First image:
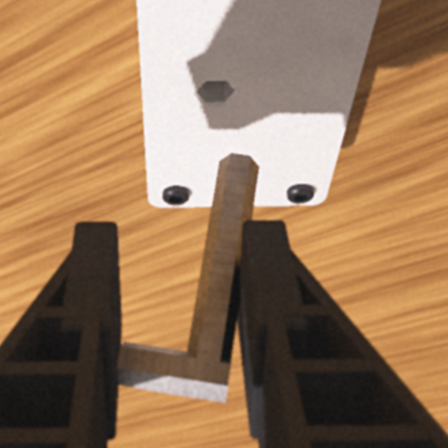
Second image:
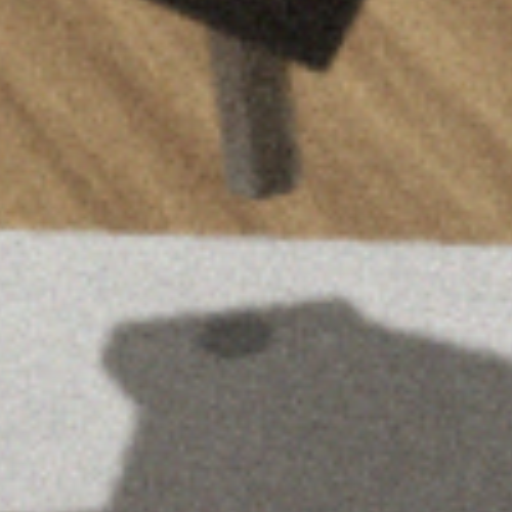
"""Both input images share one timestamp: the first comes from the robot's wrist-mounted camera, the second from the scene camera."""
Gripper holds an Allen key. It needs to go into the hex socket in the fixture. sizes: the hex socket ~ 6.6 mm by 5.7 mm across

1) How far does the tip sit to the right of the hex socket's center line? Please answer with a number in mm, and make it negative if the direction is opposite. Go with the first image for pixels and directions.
+3
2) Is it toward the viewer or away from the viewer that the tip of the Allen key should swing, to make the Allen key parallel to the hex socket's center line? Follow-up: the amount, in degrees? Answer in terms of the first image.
Away, 3°
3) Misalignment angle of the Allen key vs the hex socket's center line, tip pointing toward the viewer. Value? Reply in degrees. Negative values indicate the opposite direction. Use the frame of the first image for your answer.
+3
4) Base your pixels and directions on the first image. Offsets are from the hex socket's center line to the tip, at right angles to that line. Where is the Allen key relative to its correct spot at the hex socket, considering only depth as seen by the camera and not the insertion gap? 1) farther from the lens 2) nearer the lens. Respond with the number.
2
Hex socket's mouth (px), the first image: (215, 93)
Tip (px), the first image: (239, 161)
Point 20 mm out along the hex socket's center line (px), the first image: (220, 195)
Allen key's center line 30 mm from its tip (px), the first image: (210, 346)
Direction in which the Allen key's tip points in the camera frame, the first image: [0.17, -0.90, 0.40]
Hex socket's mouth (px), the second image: (235, 331)
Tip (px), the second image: (266, 186)
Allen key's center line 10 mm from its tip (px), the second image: (251, 69)
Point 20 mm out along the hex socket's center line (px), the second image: (215, 128)
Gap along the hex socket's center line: 17 mm
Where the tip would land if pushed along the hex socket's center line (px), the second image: (282, 356)
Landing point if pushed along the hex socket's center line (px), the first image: (234, 76)
